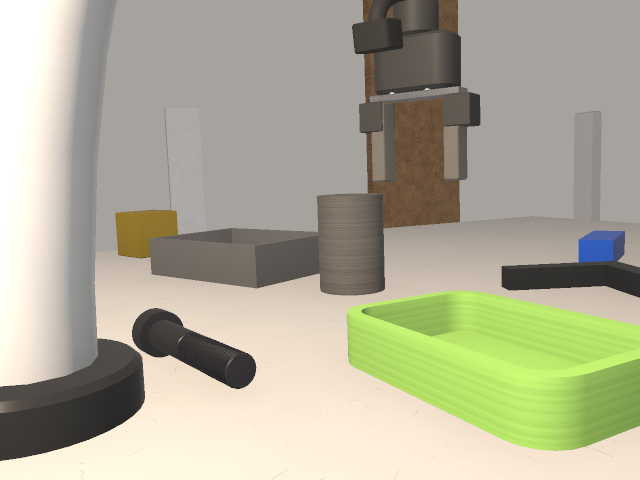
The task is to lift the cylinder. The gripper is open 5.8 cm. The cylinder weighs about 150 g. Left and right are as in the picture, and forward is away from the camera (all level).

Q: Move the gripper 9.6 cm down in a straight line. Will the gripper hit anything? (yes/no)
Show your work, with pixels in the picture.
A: Path of the gripper's tip: [418, 181] to [420, 284]
Height above the table: 8.4 cm to -1.2 cm
After 8.5 cm, a finger hits the table at [386, 271].
Answer: yes
